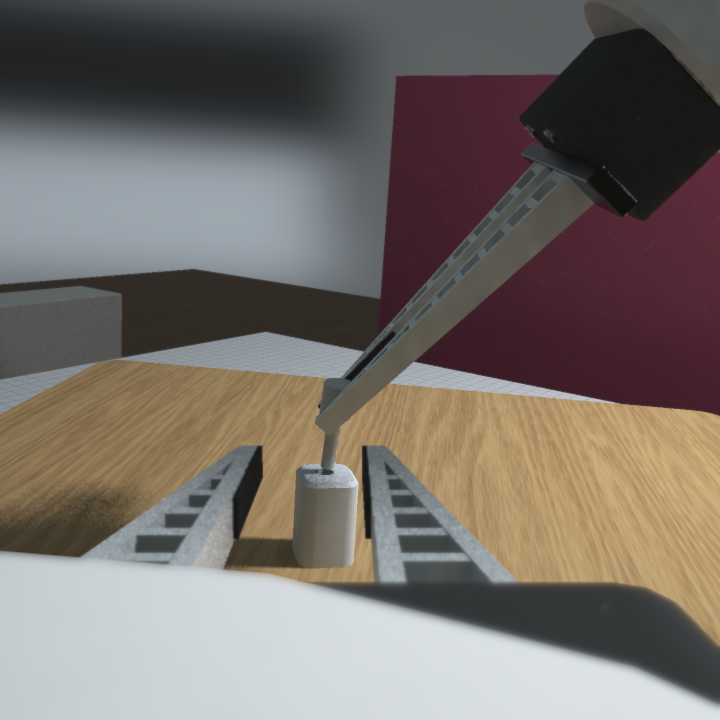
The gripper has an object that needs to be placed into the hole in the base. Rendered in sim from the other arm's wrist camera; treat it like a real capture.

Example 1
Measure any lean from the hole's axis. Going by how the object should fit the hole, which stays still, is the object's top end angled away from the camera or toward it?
The top end is angled 5 degrees toward the camera.
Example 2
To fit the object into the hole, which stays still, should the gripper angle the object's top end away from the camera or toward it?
Angle the top end 5 degrees away from the camera.
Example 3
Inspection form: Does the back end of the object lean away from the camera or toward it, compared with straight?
The back end leans 5° toward the camera.
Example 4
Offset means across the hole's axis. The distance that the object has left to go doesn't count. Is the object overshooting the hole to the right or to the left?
right
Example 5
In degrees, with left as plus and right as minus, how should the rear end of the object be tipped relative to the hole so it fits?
+4°
